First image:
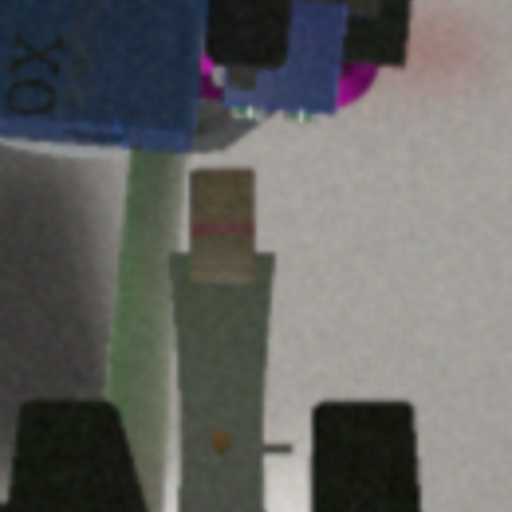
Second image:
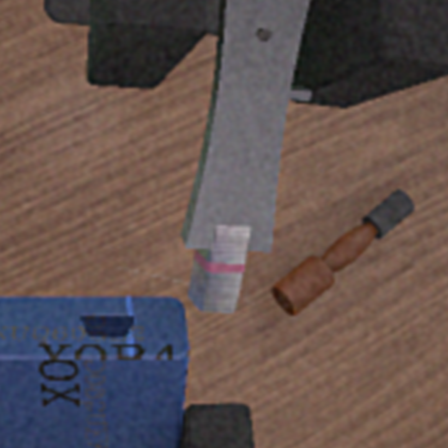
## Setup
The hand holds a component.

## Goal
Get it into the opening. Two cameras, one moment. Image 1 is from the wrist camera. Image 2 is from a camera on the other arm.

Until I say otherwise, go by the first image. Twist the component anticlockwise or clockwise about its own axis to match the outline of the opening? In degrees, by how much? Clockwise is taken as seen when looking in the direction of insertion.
4 degrees clockwise

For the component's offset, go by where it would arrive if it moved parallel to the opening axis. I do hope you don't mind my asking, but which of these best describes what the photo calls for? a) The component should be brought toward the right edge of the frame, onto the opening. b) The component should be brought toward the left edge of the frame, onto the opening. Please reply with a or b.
b

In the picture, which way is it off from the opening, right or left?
right

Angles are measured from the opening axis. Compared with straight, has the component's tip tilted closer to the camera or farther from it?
Farther from the camera.

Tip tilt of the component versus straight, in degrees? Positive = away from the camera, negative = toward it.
+7°

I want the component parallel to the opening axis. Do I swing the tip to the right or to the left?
Right

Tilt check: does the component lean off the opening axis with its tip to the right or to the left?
Left

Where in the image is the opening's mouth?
(95,136)

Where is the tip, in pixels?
(223,173)

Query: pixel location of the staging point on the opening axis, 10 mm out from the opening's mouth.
(84,237)

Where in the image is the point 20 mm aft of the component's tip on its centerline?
(222,380)

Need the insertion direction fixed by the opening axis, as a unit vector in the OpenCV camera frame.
[0.08, -0.99, 0.11]

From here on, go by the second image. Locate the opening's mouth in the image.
(107,325)

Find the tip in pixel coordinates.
(214,304)

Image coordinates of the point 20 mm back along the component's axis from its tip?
(242,145)

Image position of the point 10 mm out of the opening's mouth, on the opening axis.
(107,256)

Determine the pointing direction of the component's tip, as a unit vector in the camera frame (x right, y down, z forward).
[-0.08, 0.86, 0.50]

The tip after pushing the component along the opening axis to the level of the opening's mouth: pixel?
(212,321)

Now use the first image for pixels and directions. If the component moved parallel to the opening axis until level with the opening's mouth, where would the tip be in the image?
(225,146)

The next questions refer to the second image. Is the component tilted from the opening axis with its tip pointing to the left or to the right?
Left
